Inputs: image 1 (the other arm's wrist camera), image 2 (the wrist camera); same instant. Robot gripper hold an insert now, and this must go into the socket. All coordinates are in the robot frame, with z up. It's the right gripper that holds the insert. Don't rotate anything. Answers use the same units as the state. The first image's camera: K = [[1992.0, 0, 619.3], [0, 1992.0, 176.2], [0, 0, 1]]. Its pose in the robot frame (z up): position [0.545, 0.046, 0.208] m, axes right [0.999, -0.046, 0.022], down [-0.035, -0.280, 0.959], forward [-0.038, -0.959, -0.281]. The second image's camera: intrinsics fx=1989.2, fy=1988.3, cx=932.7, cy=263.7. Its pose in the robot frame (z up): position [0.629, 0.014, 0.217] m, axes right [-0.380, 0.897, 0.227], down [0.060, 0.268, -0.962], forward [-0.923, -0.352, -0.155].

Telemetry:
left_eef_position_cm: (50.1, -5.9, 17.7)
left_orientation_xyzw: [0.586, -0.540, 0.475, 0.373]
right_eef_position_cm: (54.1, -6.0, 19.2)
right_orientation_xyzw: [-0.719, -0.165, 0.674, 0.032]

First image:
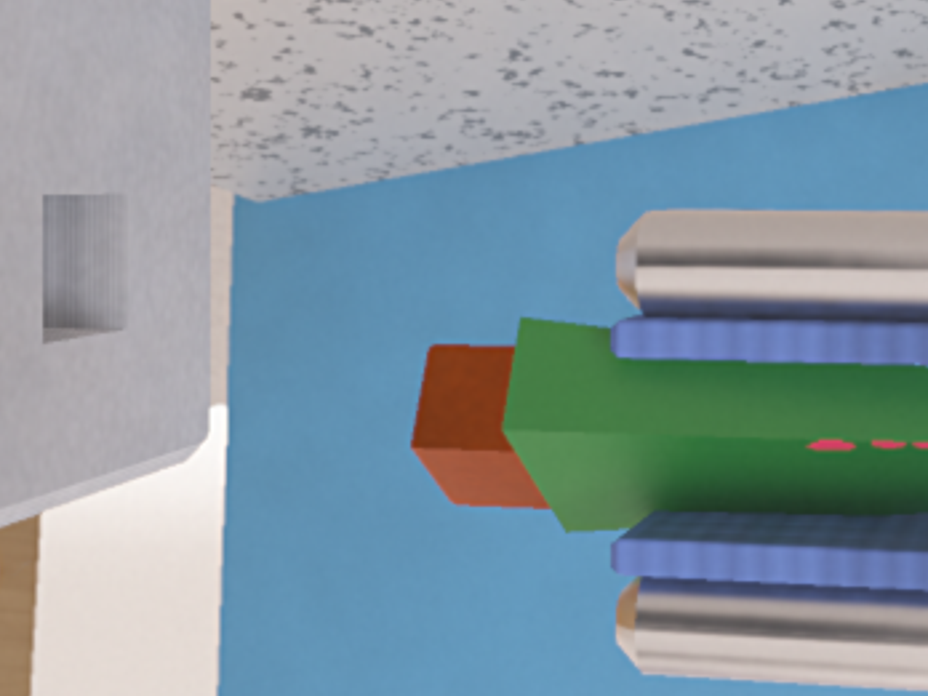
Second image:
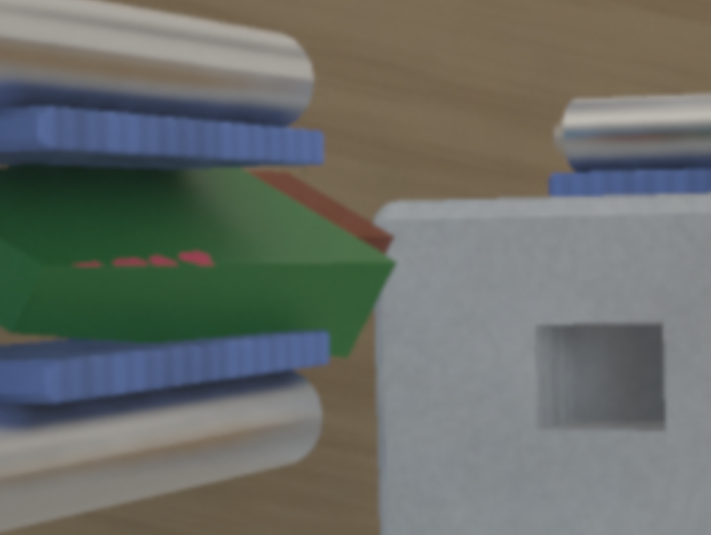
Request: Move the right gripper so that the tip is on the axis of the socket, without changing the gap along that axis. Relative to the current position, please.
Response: (-0.1, 1.4, -0.6)
